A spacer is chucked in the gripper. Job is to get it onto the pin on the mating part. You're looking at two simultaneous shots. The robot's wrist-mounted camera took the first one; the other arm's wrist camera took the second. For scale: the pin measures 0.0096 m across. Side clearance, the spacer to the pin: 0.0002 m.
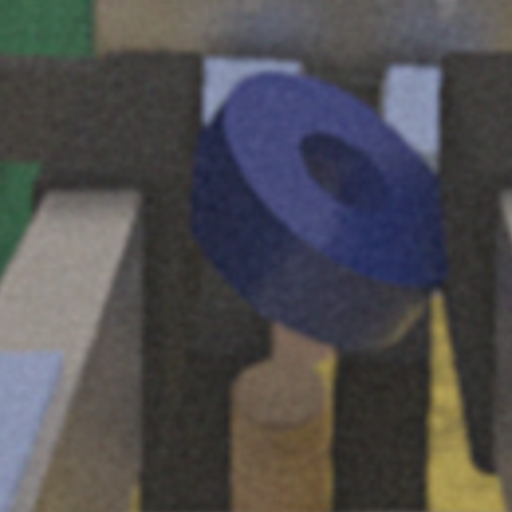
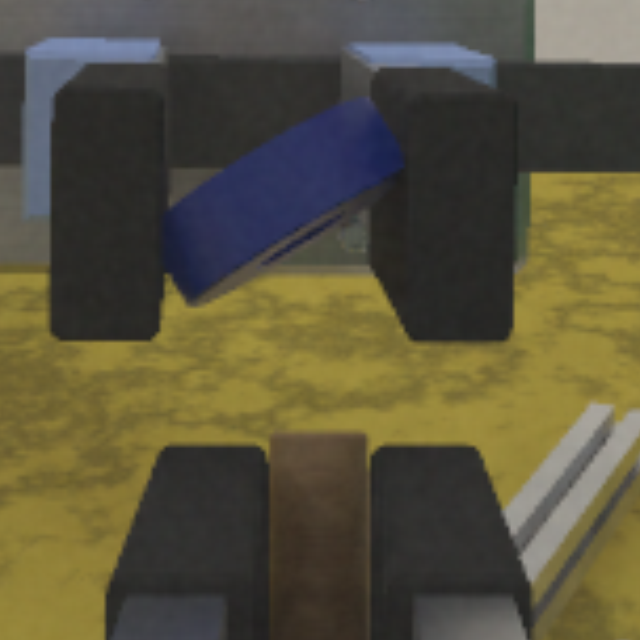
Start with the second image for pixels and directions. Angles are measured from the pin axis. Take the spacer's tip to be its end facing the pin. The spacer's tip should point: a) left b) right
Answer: a
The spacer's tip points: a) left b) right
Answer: b
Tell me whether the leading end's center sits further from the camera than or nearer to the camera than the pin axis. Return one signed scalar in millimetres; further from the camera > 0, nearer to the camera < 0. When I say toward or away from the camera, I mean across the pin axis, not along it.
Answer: 0.4
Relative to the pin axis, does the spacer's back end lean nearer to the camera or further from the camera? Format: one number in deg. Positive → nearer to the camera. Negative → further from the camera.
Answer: 2
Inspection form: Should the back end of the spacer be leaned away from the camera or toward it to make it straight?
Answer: The back end should be leaned 2° away from the camera.
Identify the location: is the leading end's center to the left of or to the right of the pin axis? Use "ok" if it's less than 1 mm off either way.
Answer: left
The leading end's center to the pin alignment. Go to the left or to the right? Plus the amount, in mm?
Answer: right, 1.6 mm
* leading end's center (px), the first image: [297, 236]
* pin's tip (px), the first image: [280, 390]
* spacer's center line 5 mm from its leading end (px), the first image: [325, 198]
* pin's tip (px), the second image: [319, 430]
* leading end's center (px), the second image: [302, 239]
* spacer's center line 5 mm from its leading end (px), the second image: [276, 196]
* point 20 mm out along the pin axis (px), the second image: [319, 223]
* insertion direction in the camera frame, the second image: [0.00, 0.97, -0.24]
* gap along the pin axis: 18.4 mm
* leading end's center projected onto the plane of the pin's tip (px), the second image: [302, 430]
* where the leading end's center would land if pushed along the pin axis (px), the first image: [296, 394]
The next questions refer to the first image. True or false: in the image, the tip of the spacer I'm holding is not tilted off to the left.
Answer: False
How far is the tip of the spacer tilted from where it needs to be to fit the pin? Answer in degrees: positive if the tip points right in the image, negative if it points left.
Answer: -32°
